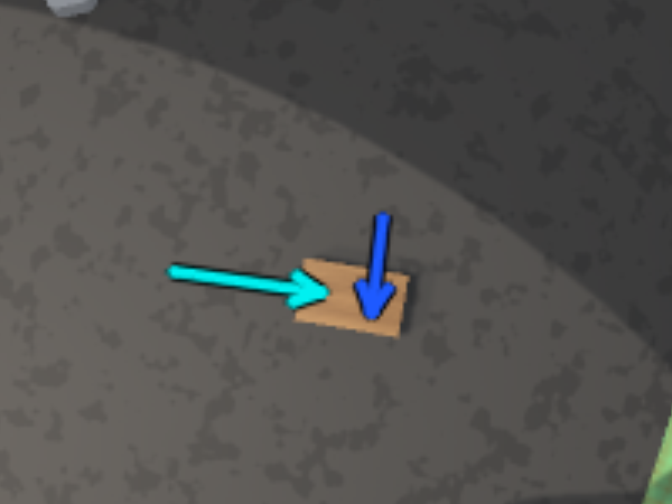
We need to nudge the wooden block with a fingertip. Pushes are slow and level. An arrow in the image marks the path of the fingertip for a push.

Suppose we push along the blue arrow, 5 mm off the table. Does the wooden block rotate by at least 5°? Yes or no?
Yes
